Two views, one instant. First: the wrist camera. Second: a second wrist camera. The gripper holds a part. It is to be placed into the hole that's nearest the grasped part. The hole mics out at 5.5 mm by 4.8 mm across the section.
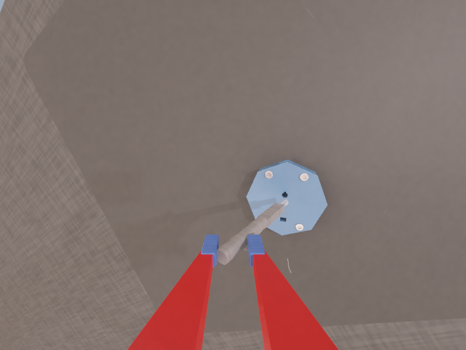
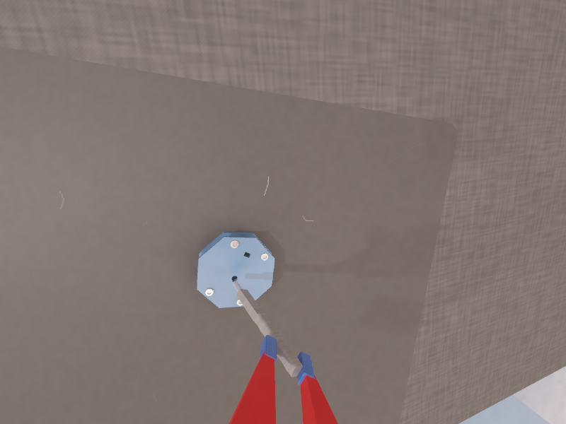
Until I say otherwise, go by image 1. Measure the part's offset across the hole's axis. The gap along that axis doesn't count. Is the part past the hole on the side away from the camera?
Yes
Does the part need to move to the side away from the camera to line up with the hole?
No
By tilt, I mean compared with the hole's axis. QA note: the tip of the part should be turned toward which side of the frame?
Left
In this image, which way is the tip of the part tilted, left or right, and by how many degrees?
Right, 20 degrees
